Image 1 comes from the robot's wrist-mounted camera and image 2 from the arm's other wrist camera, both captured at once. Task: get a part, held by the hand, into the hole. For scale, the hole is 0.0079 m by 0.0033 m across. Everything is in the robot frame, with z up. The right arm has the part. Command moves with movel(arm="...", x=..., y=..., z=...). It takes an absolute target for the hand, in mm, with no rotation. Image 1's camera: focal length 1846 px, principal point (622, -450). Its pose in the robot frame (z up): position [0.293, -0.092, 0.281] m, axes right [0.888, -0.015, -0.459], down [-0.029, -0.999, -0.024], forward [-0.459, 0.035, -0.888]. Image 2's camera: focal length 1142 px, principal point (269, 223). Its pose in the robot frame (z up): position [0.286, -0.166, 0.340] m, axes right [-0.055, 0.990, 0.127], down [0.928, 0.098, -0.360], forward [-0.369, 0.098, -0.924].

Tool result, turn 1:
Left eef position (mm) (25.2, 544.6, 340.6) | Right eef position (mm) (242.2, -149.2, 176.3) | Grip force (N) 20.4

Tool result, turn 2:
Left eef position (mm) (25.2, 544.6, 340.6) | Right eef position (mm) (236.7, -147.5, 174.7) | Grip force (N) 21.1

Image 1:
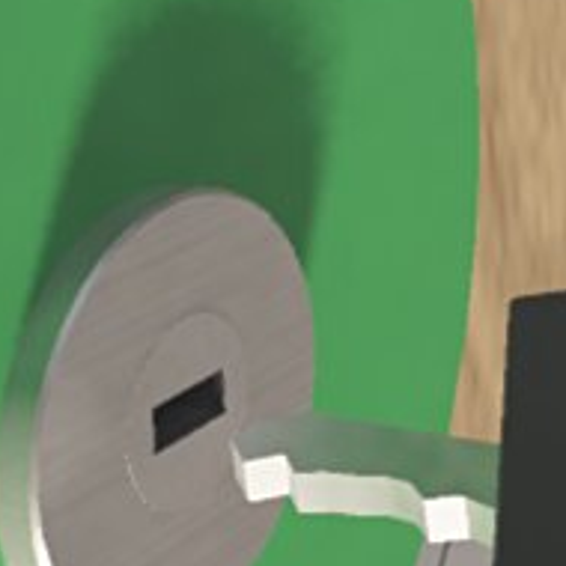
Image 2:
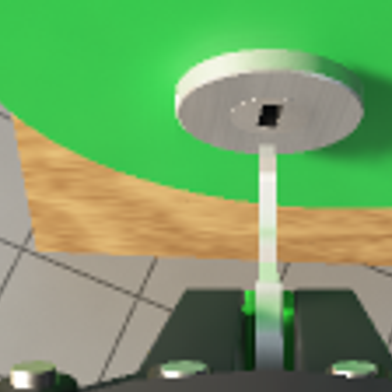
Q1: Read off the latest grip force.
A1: 21.1 N
